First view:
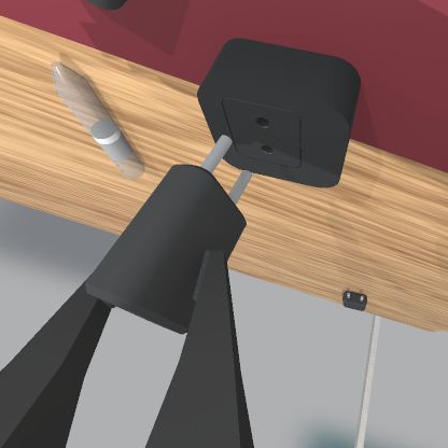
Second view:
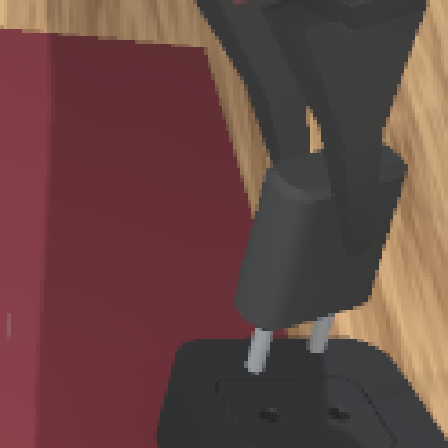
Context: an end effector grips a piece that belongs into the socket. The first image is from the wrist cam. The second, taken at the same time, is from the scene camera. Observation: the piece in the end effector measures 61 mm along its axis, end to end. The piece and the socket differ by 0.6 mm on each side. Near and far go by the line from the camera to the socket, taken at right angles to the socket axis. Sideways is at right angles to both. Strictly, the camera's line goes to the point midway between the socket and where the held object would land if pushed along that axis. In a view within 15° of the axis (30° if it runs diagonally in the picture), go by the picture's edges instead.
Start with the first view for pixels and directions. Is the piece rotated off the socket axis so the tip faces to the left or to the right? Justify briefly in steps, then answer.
Tip at (238, 156)
50 mm back along its center line: (161, 279)
If it were straight, that would be at (181, 287)
The difference has a component of 20.8 px to the left
At about 3.46 px/mm, that's 20.8 / 3.46 = 6.0 mm
Its back end leans asin(6.0 / 50) = 7° that way, so its tip points to the right
Answer: right

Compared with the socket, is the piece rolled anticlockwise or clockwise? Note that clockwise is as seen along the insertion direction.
anticlockwise

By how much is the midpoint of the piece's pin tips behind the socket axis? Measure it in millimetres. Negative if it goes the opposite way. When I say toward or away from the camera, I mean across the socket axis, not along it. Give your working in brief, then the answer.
The first view: tip at (238, 156), socket at (265, 137)
The second view: tip at (284, 359), socket at (304, 414)
Let g be the gap along the axis, d the offset away from the first view's camera, and s the offset to the right in the first view
s ≈ -6.9 mm
In the first view it looks 10.8 mm out along the axis: 0.83 g + 0.56 d + 0.02 s = 10.8
In the second view it looks -8.4 mm across the axis (right is positive): 0.99 d - 0.16 s = -8.4
Solving: g = 19.7 mm, d = -9.6 mm
Answer: -9.6

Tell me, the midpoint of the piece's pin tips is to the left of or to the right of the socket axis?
left

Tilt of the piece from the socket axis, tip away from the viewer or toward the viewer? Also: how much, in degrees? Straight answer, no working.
away, 1 degree

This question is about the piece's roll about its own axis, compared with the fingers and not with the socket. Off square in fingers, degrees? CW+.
-13°

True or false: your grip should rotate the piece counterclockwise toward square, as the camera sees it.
False
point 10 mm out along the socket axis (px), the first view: (257, 155)
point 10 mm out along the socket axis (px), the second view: (313, 382)
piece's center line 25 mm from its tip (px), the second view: (306, 282)
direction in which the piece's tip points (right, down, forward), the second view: [-0.03, 0.73, 0.68]
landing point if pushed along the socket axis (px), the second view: (267, 421)
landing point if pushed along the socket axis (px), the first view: (254, 118)
